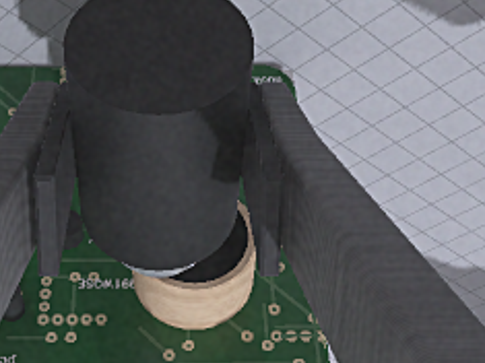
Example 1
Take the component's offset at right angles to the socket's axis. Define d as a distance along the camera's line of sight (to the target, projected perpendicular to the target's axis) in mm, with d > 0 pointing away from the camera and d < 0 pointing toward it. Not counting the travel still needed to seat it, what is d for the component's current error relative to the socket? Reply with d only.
-2.5

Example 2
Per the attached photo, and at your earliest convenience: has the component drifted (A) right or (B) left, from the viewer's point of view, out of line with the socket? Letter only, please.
B
